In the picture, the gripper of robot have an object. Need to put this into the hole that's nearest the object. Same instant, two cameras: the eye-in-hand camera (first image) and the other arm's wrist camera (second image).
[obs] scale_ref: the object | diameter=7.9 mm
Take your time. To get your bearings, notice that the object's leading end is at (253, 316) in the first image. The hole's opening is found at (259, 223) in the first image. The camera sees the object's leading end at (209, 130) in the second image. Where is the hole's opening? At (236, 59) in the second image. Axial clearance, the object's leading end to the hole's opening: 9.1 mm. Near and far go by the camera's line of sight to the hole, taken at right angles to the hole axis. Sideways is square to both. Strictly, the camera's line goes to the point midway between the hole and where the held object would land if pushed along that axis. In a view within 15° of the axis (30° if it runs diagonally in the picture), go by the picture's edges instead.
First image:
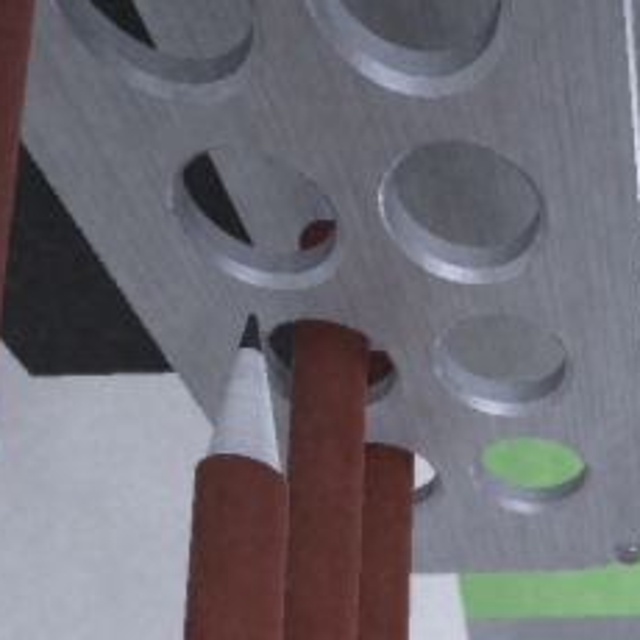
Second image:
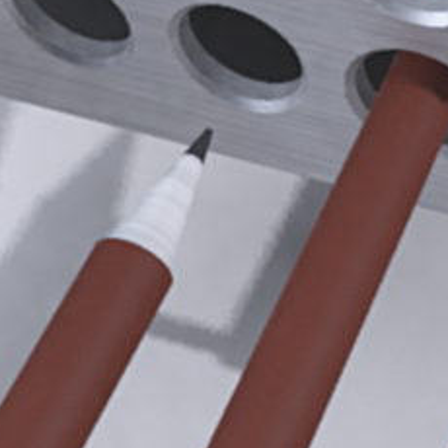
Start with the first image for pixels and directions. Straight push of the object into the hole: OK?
Yes. It's lined up and straight, so guide it straight in.
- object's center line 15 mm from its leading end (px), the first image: (244, 462)
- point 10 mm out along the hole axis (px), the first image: (253, 317)
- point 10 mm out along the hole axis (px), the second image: (195, 131)
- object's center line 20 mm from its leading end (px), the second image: (118, 292)
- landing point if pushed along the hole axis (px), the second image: (246, 65)
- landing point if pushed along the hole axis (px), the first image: (258, 232)
